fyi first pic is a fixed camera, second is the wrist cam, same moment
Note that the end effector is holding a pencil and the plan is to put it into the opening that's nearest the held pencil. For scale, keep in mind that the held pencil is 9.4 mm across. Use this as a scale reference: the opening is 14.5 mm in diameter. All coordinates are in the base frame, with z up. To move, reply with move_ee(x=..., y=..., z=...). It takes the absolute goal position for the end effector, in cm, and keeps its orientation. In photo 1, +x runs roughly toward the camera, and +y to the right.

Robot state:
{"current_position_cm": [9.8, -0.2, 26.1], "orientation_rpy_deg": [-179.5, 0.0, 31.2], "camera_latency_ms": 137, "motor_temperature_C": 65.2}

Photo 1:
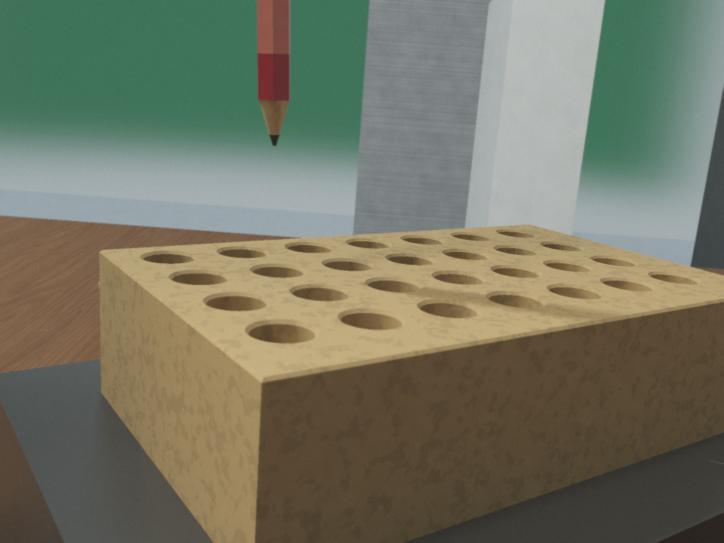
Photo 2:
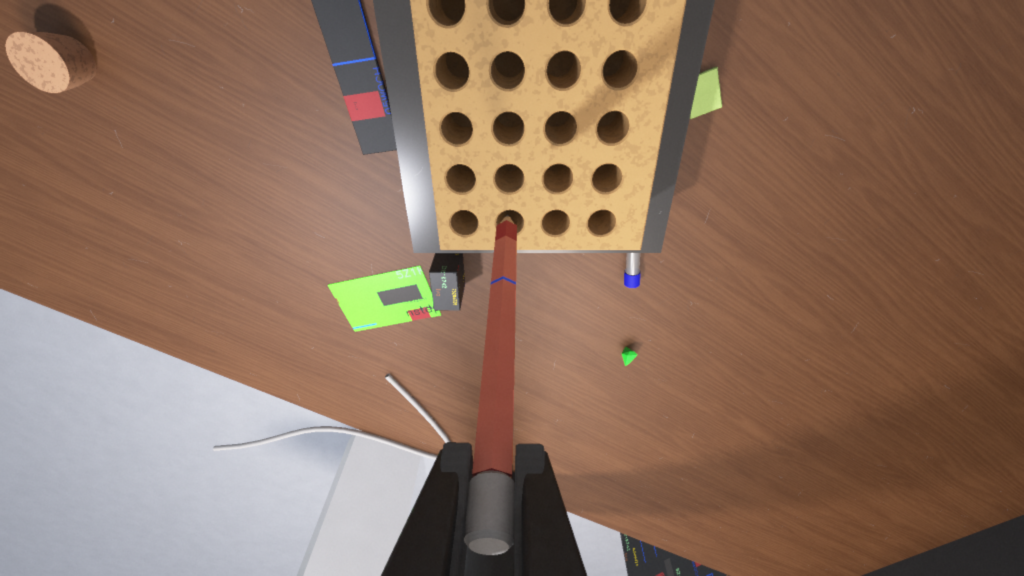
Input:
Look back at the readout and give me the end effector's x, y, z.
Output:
[9.8, -0.2, 26.1]
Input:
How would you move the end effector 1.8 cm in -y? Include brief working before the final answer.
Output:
Now at [9.8, -0.2, 26.1]
Move by [0.0, -1.8, 0.0]
x: 9.8 + 0.0 = 9.8
y: -0.2 - 1.8 = -2.0
z: 26.1 + 0.0 = 26.1
Final answer: move_ee(x=9.8, y=-2.0, z=26.1)
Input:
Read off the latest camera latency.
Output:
137 ms
